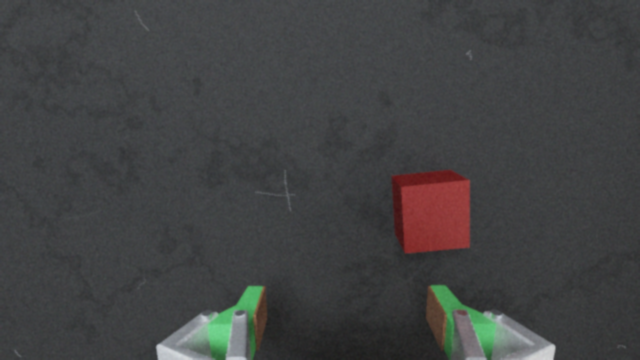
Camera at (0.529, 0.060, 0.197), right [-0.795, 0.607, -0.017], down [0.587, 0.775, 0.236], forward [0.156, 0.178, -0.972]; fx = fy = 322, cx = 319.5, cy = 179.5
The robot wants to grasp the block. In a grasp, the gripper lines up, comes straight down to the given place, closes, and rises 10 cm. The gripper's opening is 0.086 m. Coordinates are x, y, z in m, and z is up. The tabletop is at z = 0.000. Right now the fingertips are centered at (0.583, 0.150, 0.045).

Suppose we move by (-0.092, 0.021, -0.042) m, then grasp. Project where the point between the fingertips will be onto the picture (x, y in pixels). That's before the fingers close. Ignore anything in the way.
(479, 208)

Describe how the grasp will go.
A finger hits the block on the way in.
